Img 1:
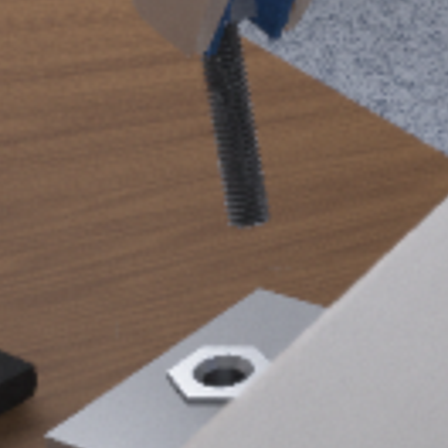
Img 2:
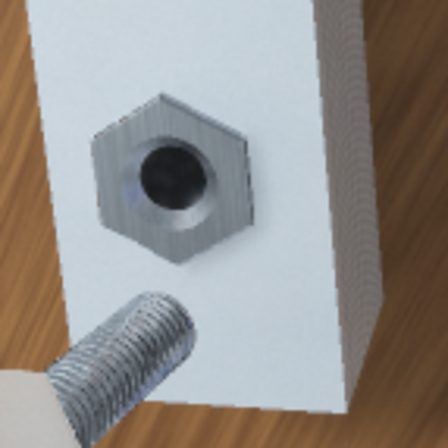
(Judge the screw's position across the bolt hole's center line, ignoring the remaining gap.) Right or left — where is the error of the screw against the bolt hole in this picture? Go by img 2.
Right
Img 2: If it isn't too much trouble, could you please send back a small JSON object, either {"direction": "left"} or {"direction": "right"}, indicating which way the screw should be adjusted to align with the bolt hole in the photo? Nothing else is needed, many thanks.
{"direction": "left"}
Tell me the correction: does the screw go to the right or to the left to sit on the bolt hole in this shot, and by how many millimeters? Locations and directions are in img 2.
To the left, 8.9 millimeters
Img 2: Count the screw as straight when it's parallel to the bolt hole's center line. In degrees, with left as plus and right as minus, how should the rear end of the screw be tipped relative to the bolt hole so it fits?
-11°
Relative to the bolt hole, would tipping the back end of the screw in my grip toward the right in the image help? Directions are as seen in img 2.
Yes
